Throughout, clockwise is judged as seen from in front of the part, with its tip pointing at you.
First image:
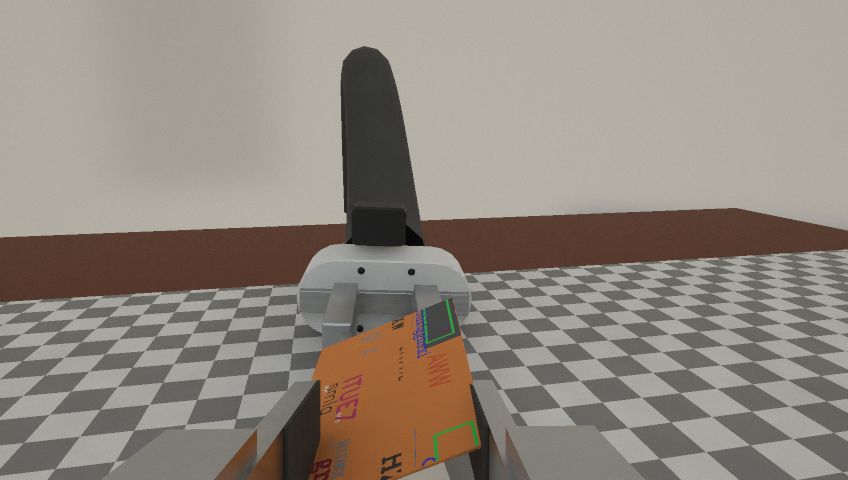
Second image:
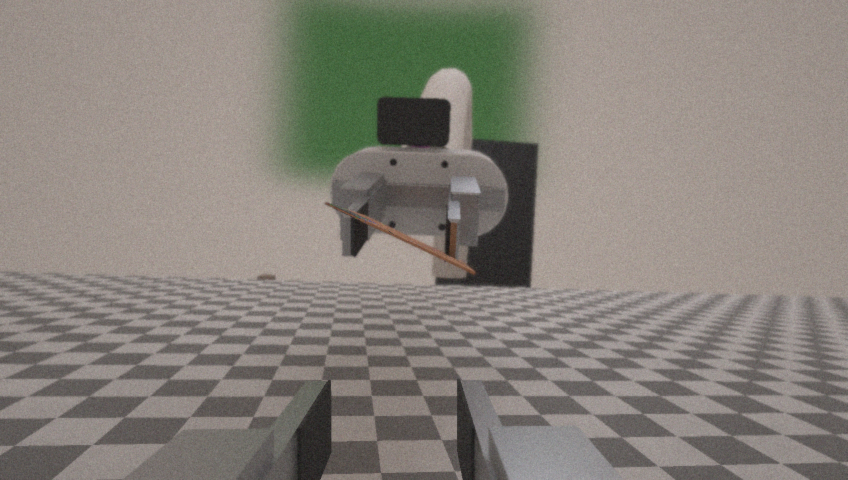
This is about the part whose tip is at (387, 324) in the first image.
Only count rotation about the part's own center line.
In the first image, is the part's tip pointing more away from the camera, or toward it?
Away
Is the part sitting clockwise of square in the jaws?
Yes
